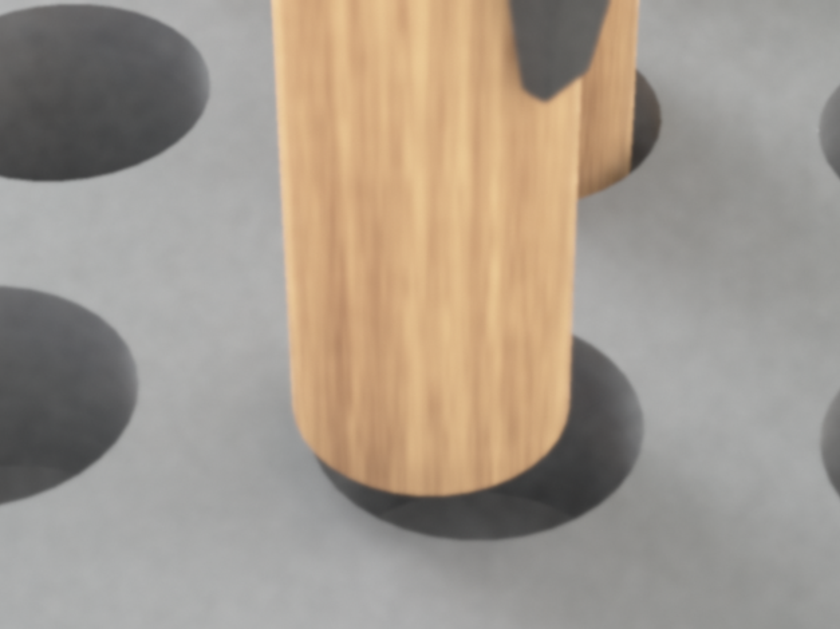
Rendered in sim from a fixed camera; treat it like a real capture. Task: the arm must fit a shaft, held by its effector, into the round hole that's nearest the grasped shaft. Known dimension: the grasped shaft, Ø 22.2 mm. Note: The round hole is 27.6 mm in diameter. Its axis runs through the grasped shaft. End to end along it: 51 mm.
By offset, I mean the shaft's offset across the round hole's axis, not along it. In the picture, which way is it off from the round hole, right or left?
left
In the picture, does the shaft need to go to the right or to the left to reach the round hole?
It needs to go to the right.
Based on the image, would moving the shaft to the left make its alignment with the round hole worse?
Yes
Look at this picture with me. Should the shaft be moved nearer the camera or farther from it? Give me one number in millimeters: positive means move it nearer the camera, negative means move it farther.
-2.6 mm
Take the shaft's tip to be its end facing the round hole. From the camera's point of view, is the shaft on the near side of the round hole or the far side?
The near side.
